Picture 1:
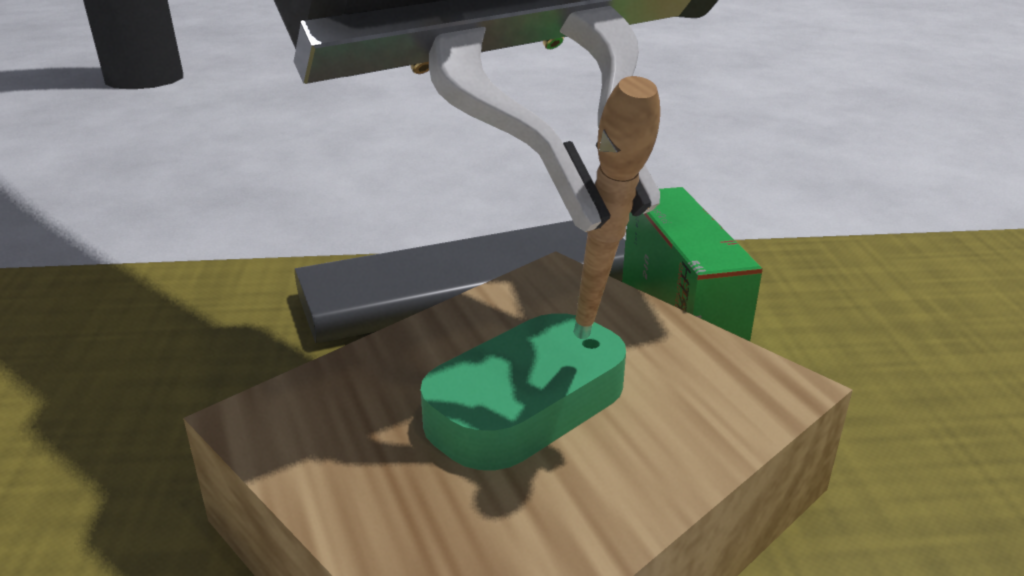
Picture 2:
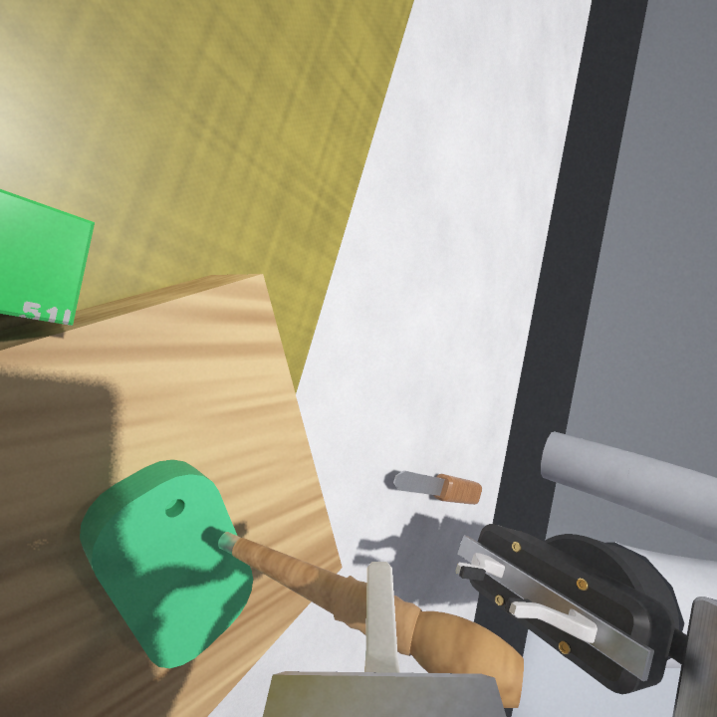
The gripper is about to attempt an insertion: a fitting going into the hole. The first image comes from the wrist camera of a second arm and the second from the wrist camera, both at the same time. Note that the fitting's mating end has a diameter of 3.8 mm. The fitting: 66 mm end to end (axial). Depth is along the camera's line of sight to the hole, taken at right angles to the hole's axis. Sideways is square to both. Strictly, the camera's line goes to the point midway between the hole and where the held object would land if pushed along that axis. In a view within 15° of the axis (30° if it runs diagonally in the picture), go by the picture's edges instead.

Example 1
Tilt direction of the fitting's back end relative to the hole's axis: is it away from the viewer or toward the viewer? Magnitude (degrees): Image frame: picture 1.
toward, 16 degrees
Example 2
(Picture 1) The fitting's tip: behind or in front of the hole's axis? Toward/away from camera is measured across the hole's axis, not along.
in front
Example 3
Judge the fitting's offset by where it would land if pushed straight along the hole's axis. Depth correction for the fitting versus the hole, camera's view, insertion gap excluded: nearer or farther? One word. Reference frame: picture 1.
farther
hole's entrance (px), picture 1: (590, 343)
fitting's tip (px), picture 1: (581, 332)
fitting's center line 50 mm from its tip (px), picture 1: (621, 159)
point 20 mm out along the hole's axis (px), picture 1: (595, 271)
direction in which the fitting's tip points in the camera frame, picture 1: [-0.09, 0.68, 0.72]
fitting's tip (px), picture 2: (223, 539)
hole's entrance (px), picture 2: (175, 508)
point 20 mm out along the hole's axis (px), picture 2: (215, 549)
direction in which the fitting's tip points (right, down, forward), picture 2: [-0.90, -0.15, 0.41]
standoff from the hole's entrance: 9 mm
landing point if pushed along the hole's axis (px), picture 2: (206, 522)
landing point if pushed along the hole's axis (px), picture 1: (580, 366)
